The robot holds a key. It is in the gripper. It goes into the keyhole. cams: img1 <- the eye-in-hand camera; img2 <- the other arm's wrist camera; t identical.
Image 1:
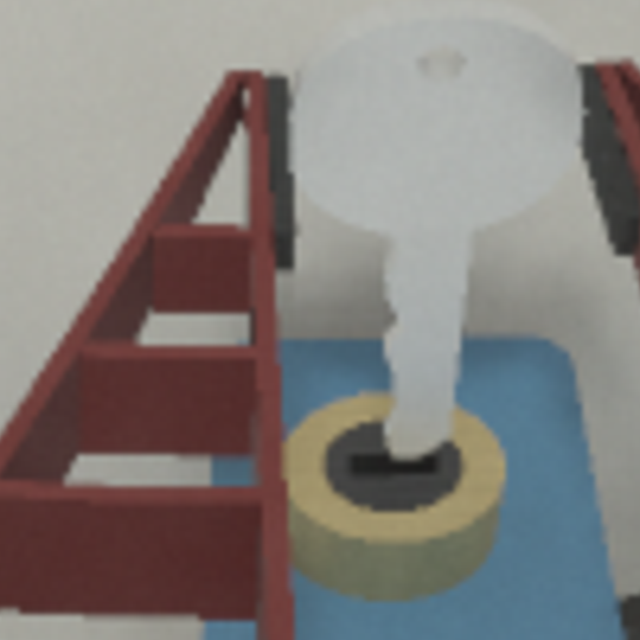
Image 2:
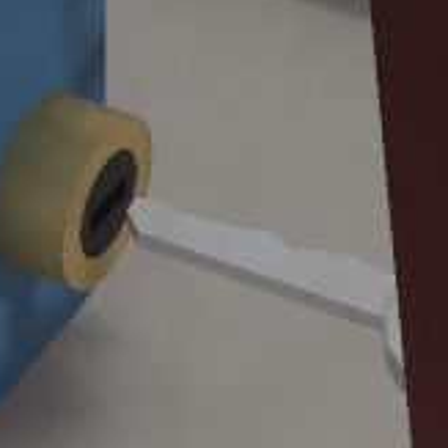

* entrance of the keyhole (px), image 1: [392, 465]
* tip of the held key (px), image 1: [405, 450]
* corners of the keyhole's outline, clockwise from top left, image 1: [347, 454], [436, 453], [438, 474], [348, 475]
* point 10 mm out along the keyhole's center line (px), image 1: [398, 403]
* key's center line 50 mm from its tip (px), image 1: [437, 83]
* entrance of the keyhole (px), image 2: [108, 204]
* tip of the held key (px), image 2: [131, 210]
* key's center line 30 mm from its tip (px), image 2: [371, 293]
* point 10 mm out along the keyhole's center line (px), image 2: [183, 229]
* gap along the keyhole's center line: 3.6 mm
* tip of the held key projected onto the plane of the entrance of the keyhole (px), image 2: [105, 201]
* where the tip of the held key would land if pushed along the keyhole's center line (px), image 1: [402, 471]
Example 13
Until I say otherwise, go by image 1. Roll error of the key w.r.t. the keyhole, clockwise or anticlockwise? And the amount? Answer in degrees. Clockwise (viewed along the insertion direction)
anticlockwise, 2 degrees
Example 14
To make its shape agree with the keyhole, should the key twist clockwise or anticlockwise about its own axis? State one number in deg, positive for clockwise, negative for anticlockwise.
2
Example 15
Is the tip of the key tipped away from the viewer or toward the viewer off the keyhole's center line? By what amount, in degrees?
0 degrees
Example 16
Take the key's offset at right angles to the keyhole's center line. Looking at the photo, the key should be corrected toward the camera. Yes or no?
No
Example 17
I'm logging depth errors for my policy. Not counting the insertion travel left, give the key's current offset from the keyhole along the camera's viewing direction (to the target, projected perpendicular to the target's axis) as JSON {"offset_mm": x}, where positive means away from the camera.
{"offset_mm": -0.9}
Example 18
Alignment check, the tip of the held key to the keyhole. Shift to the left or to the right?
left
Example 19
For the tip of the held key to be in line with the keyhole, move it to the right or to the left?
left
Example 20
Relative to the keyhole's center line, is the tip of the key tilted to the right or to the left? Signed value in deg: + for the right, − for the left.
0
